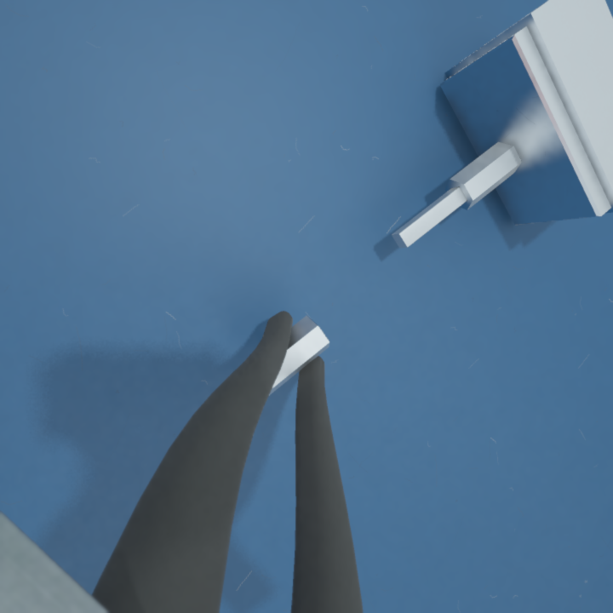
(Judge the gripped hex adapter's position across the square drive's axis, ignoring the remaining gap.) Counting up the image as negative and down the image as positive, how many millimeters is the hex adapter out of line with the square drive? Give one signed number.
+7.5 mm
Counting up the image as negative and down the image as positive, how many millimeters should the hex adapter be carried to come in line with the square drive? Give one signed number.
-7.5 mm
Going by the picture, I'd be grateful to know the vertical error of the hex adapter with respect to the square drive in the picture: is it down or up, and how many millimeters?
Down, 7.5 mm
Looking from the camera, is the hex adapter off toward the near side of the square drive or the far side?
Near side
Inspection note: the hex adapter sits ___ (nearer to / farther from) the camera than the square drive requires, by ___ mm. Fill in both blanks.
Nearer to, 3.9 mm
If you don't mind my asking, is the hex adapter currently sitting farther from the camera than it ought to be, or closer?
closer
